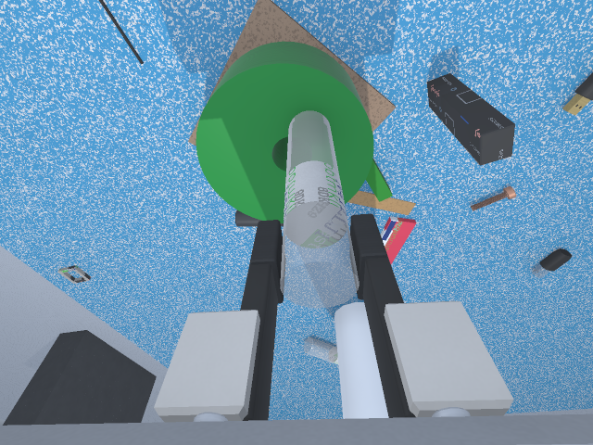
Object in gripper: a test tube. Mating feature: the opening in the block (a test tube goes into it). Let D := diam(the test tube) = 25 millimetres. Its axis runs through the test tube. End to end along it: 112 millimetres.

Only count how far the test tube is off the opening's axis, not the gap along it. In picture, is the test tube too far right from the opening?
Yes

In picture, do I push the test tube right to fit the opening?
No

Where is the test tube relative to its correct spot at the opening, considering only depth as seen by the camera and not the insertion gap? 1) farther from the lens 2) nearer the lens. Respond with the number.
2

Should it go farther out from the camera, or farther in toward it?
Farther out from the camera, 17.0 mm.
